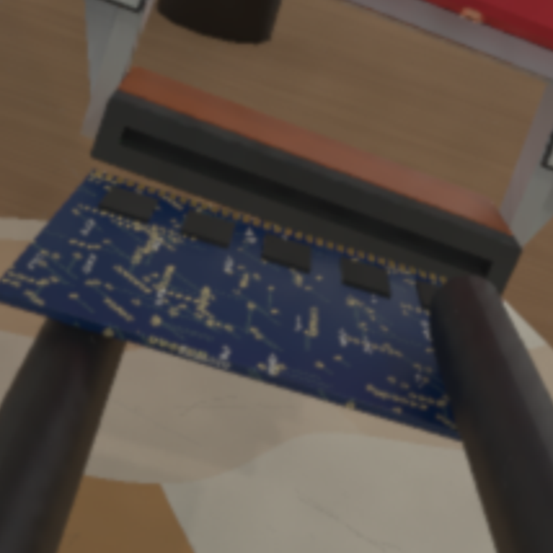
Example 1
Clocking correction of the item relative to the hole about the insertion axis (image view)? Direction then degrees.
CW 4 deg

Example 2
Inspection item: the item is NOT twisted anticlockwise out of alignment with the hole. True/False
False

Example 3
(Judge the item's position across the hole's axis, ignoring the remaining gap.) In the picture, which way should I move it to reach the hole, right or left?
right

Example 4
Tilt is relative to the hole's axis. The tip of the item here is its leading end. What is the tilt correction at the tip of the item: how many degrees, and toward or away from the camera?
2° toward the camera

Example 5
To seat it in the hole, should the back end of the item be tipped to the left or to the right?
right

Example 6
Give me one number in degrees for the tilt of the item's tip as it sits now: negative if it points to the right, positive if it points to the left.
-2°

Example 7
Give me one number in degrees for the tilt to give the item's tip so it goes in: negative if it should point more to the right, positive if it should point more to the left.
+2°

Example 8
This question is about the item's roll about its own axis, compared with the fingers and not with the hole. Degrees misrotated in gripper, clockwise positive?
+17°

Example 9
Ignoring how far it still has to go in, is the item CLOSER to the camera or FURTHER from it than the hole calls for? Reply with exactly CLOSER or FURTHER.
FURTHER

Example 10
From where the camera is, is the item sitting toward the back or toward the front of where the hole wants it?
back
